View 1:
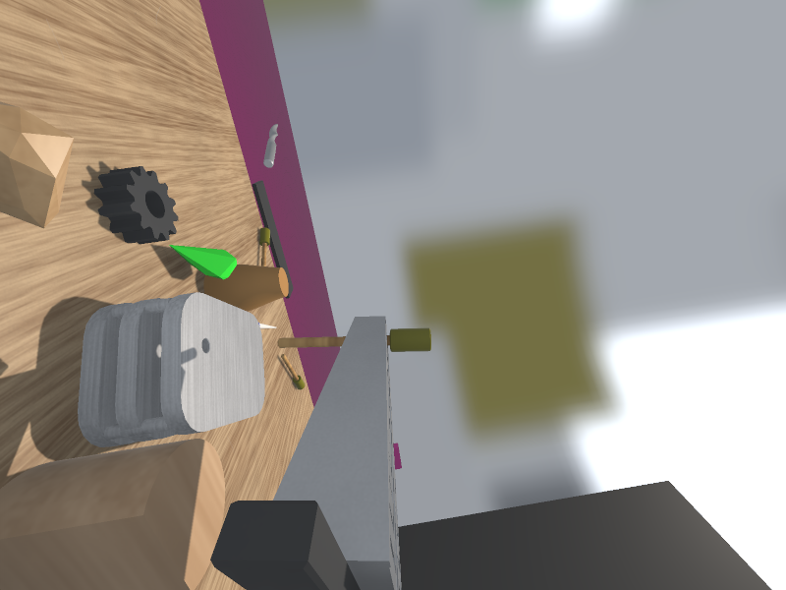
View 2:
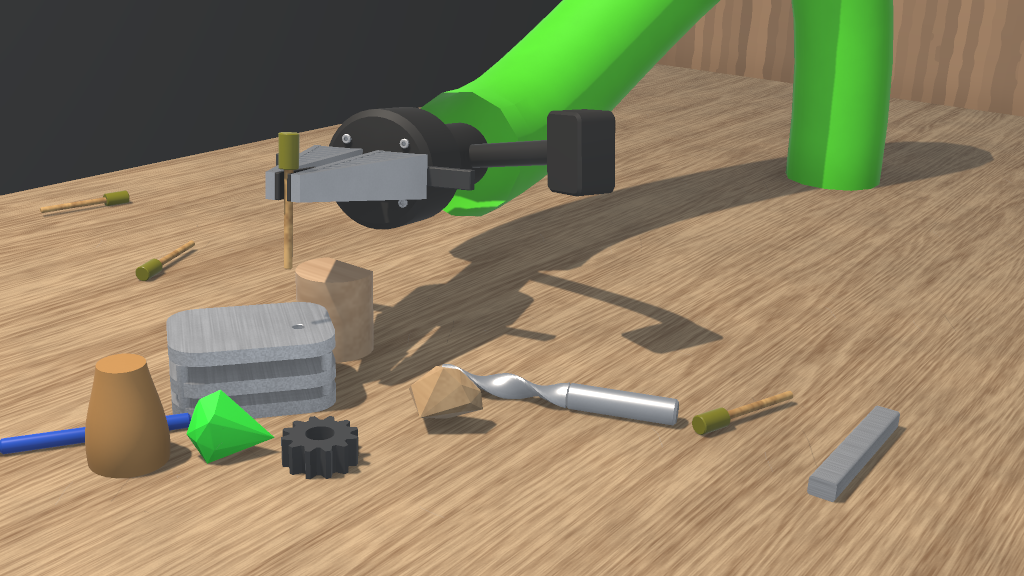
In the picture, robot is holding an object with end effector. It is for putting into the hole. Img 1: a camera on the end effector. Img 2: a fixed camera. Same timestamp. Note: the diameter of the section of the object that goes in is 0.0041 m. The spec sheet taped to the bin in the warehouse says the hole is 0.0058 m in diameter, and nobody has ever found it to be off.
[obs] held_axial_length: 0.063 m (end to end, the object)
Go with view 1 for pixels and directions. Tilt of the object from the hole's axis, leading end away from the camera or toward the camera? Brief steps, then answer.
If it were straight, the object would be seen about 72° from end-on
It's seen about 68° from end-on
Its back end leans 72 - 68 = 4° toward the camera, so its leading end points away from the camera
Final answer: Away
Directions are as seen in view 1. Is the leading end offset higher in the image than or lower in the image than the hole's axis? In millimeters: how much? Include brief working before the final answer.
Leading end at [278, 343], hole at [206, 345]
Gap along the axis ≈ 28.2 mm
Pushed straight in, it lands at [211, 353]
Its miss has a component of 8.4 px down in the image
Scale that way ≈ 2.45 px/mm
Offset = 8.4 / 2.45 = 3.4 mm
Final answer: Lower, 3.4 mm
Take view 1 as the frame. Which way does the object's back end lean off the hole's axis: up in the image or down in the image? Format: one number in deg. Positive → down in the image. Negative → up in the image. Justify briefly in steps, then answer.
Leading end at [278, 343]
50 mm back along its center line: [398, 340]
If it were straight, that would be at [397, 324]
The difference has a component of 15.2 px down in the image
At about 2.43 px/mm, that's 15.2 / 2.43 = 6.3 mm
Its back end leans asin(6.3 / 50) = 7° that way, so its leading end points up in the image
Final answer: 7
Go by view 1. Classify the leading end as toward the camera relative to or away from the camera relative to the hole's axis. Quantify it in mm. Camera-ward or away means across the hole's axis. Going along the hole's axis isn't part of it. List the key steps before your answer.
View 1: leading end at [278, 343], hole at [206, 345]
View 2: leading end at [288, 268], hole at [298, 326]
Let g be the gap along the axis, d the offset away from view 1's camera, and s the offset downward in view 1
s ≈ 3.4 mm
In view 1 it looks 26.2 mm out along the axis: 0.88 g + 0.48 d - 0.01 s = 26.2
In view 2 it looks -3.9 mm across the axis (right is positive): -0.97 d - 0.26 s = -3.9
Solving: g = 28.1 mm, d = 3.1 mm
Final answer: Away, 3.1 mm
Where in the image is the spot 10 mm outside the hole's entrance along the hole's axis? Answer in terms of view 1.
[230, 341]
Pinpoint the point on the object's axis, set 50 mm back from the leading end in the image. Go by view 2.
[288, 161]
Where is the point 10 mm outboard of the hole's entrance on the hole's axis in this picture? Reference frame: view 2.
[297, 307]
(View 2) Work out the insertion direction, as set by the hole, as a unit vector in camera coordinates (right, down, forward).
[-0.04, 0.94, 0.35]
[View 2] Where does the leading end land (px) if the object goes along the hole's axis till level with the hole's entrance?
[290, 324]
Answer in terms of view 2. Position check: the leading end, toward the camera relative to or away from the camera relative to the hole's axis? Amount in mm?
Away, 2.5 mm
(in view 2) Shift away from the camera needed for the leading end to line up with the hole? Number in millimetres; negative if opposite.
-2.5
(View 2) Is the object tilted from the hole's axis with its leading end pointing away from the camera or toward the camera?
Toward
